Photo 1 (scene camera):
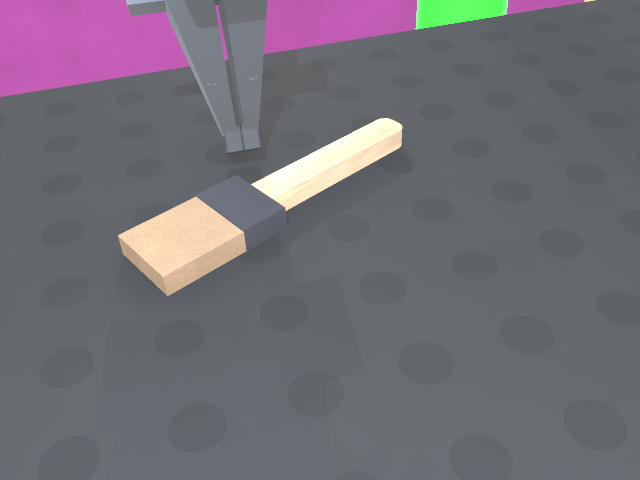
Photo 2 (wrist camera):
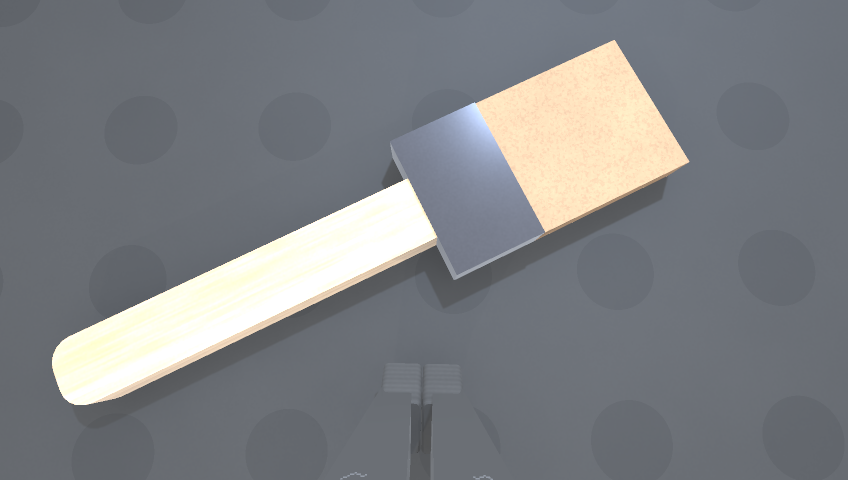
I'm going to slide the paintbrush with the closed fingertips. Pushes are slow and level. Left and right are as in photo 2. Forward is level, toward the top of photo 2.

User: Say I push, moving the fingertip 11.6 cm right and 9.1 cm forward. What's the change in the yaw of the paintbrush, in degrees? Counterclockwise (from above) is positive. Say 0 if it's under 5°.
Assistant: 0

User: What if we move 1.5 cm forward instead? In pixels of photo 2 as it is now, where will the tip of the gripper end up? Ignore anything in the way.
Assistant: (422, 329)

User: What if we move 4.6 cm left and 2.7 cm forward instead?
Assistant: (247, 283)
